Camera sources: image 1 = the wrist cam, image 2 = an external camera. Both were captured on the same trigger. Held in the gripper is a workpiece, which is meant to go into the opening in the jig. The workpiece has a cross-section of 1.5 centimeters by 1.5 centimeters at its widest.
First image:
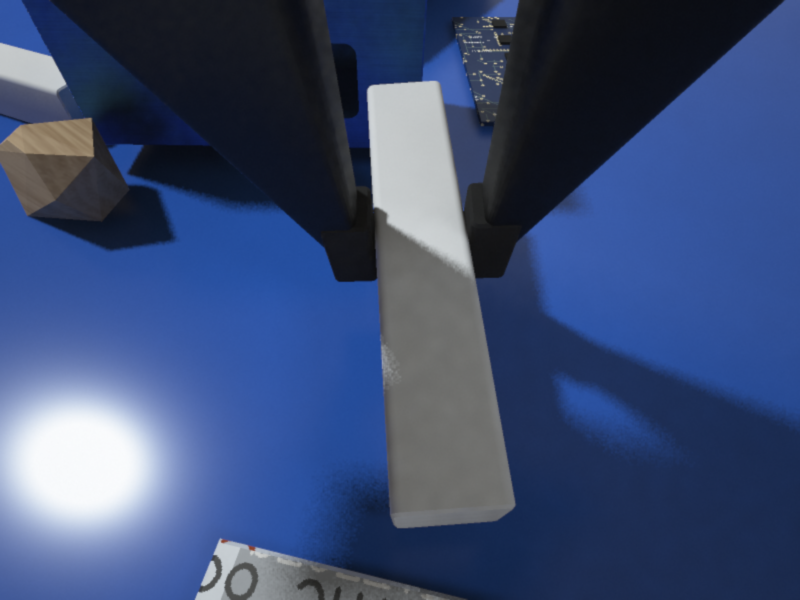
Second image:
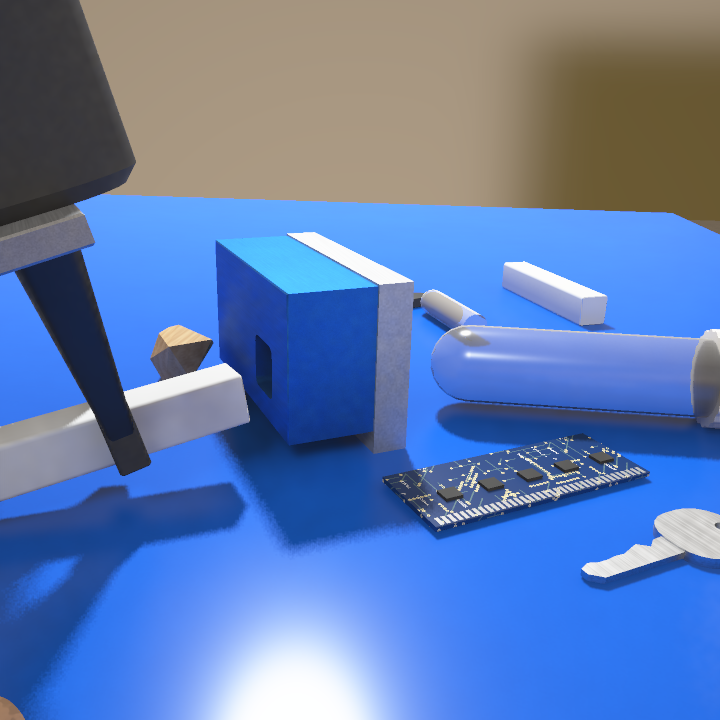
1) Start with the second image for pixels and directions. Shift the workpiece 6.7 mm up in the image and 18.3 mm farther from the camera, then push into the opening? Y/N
No. Swing the workpiece's back end 9° up in the image, pivoting on its tip. Roll it 3° clockwise, as seen from its back end. Then make that move, and guide it straight in.
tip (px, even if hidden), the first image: [404, 113]
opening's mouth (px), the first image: [320, 82]
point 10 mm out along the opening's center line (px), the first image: [315, 105]
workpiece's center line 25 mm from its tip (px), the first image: [414, 201]
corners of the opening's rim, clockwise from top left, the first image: [274, 42], [355, 43], [359, 118], [288, 117]
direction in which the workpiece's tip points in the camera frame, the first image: [-0.07, -0.86, 0.50]
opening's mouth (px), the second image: [263, 366]
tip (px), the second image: [237, 391]
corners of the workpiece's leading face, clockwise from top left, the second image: [225, 363], [241, 376], [250, 421], [234, 406]
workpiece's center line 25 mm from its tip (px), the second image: [153, 417]
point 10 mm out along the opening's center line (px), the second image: [233, 370]
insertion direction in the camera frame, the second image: [0.91, -0.12, 0.39]
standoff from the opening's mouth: 13.8 mm
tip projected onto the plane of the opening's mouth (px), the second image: [282, 385]
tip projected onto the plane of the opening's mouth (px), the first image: [403, 81]
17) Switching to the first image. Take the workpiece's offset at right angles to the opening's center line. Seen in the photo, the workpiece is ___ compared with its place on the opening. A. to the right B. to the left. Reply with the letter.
A
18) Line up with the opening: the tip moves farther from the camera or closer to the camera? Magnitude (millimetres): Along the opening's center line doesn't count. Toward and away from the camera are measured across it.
3.1 mm farther
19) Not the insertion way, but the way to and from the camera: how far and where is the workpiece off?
3.1 mm too close to the camera
